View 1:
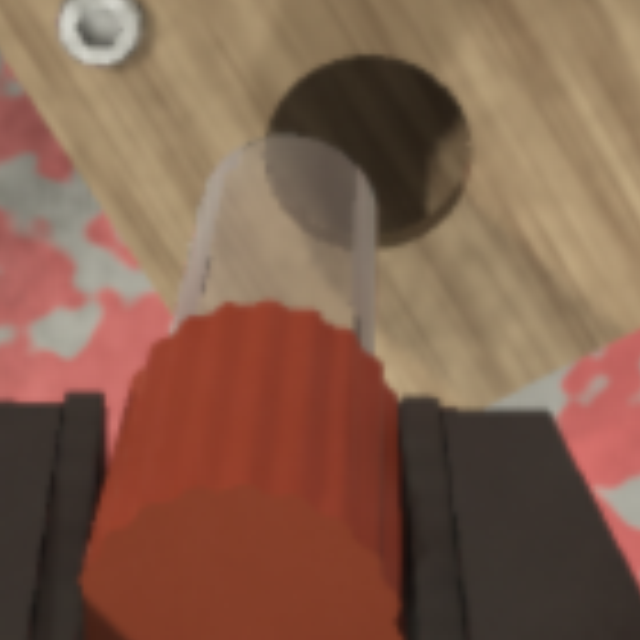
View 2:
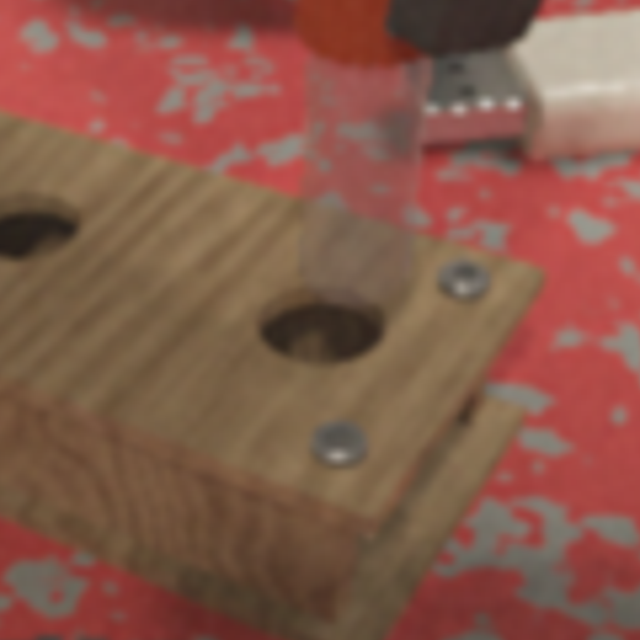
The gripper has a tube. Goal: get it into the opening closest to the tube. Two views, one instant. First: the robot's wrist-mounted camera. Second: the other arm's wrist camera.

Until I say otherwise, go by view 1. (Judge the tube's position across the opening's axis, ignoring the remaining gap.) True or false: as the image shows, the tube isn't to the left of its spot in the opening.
False
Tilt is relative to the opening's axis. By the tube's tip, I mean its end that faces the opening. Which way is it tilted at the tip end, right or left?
right
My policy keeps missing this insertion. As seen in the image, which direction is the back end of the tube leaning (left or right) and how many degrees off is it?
Left, 2 degrees
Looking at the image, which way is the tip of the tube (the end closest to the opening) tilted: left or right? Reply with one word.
right
